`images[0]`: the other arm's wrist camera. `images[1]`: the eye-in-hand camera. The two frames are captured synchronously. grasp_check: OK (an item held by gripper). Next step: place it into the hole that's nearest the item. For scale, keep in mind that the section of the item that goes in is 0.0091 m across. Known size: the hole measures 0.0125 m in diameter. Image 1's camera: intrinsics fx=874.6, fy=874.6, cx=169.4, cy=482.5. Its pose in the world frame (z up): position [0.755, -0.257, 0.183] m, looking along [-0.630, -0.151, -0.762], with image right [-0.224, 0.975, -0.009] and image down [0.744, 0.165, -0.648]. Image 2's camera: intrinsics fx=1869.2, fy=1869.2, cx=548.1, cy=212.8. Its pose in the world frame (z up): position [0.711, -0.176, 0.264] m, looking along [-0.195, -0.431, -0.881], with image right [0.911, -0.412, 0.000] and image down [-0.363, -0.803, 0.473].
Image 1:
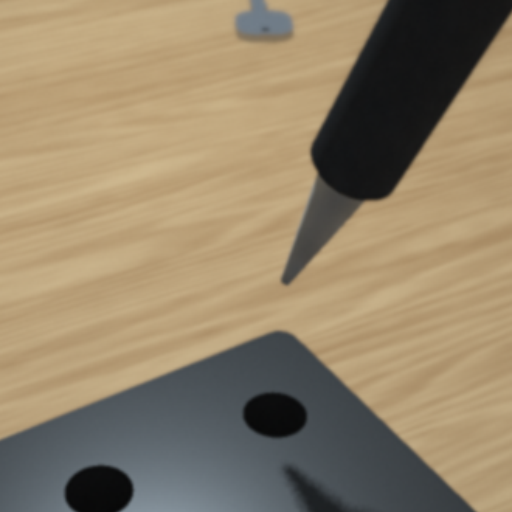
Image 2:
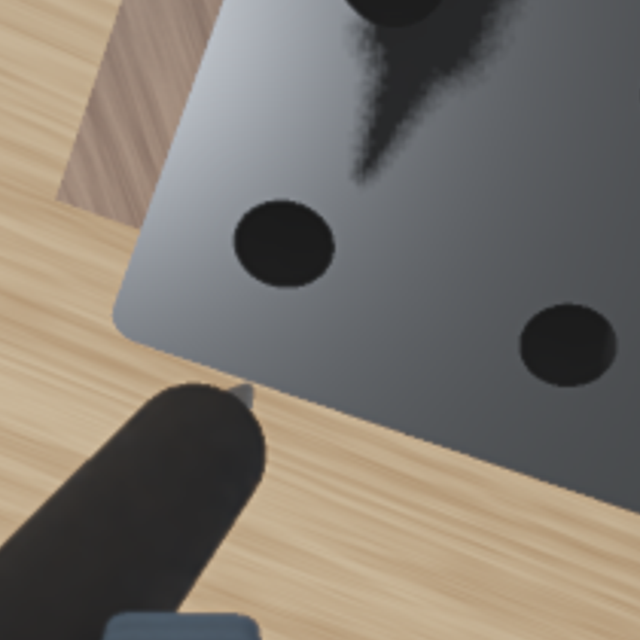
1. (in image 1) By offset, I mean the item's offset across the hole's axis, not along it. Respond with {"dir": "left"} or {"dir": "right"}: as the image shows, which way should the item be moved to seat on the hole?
{"dir": "right"}

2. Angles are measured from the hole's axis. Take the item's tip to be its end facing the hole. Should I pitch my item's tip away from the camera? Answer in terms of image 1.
No.

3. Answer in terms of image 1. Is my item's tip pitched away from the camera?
Yes.

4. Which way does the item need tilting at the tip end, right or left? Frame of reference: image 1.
Right

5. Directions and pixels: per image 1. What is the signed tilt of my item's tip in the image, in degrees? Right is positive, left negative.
-18°
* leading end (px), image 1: [285, 281]
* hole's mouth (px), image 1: [274, 414]
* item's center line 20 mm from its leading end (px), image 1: [338, 191]
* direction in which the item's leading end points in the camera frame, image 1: [-0.28, 0.47, 0.83]
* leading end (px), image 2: [246, 390]
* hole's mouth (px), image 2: [284, 244]
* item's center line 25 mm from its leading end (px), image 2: [196, 452]
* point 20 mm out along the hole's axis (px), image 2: [262, 330]
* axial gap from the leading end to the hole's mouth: 31 mm
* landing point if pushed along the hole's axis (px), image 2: [281, 252]
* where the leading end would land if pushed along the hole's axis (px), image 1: [270, 411]

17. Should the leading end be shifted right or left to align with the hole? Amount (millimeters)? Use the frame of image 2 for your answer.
0 mm

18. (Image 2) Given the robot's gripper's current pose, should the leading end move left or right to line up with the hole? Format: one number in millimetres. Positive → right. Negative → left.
0
